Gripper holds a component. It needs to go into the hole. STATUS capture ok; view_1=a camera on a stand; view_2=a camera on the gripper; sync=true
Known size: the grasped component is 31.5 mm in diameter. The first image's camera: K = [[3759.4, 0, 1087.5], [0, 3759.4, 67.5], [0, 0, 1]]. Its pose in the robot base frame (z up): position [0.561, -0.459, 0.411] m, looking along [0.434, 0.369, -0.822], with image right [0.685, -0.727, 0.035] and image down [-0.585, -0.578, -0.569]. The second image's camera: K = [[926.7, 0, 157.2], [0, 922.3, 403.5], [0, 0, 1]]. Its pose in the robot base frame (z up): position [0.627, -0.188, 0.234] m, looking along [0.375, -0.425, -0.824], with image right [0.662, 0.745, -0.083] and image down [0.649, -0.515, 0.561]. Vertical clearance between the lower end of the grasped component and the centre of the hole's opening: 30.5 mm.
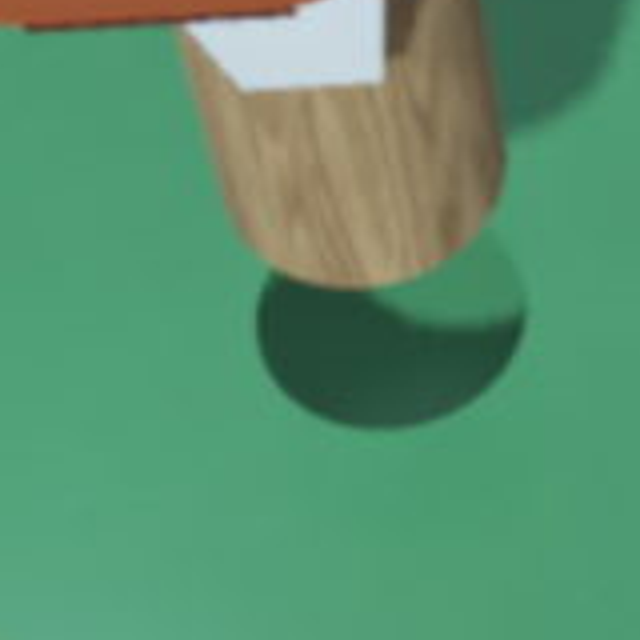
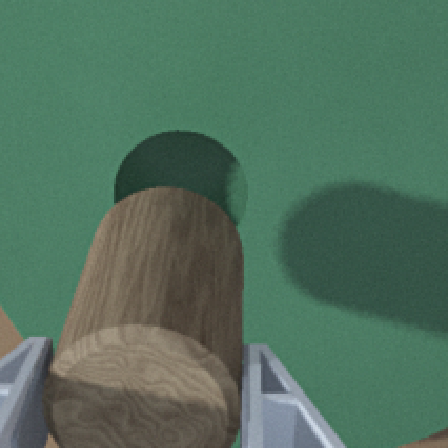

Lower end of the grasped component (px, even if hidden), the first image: (367, 176)
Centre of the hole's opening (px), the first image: (391, 312)
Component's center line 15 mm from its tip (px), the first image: (350, 100)
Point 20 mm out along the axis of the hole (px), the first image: (371, 221)
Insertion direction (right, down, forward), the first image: [-0.03, 0.57, 0.82]
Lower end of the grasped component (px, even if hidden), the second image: (168, 255)
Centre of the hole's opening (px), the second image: (180, 197)
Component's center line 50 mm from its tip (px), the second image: (145, 385)
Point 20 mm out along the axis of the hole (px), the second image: (174, 231)
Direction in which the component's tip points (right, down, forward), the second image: [0.08, -0.56, 0.82]
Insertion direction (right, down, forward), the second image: [0.08, -0.56, 0.82]
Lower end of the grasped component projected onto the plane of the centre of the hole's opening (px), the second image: (177, 200)
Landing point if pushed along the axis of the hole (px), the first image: (398, 316)
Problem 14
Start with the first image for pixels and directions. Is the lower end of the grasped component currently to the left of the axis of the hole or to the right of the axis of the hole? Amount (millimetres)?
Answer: Right, 0.7 mm
